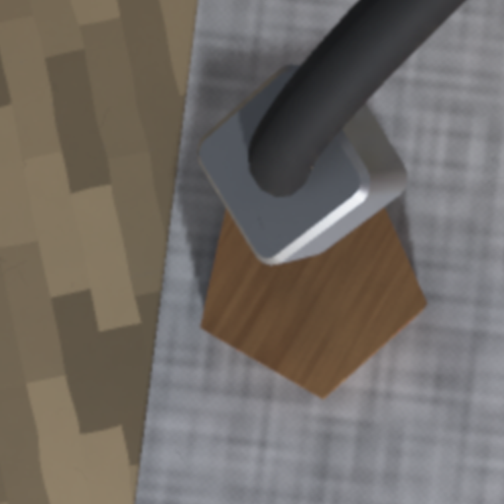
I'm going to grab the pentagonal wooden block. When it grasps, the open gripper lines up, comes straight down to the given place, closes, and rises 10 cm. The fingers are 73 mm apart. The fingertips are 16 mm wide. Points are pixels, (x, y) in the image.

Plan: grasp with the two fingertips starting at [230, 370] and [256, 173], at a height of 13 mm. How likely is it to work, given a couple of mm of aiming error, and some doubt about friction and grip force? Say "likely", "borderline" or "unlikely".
likely
